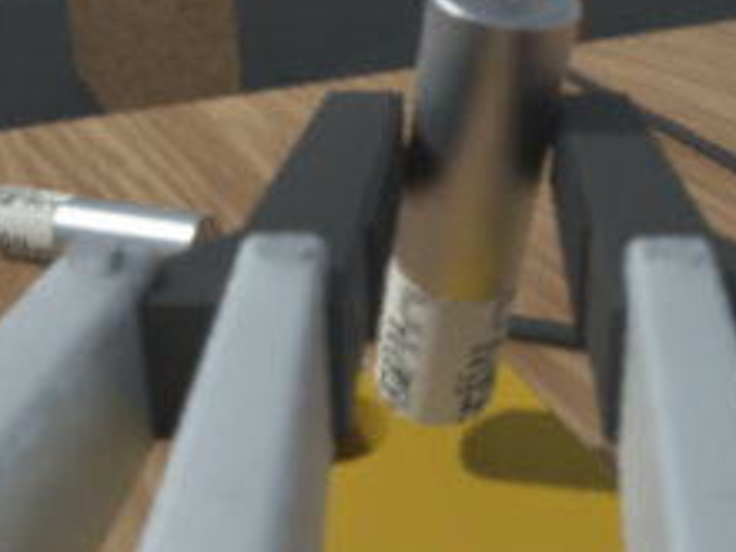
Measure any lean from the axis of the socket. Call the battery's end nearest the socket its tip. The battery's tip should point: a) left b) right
b

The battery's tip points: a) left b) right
a

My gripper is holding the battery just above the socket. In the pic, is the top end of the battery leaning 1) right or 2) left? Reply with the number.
1

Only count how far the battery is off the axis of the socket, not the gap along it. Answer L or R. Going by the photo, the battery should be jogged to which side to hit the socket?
L

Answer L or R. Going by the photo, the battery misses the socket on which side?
R

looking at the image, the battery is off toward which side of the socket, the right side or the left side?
the right side

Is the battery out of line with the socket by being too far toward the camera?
Yes

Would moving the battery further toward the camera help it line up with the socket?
No

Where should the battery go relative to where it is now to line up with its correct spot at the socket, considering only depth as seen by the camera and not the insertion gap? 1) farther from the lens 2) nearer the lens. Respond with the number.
1

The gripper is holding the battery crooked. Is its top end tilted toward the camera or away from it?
toward

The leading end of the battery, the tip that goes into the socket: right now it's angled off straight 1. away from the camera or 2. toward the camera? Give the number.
1
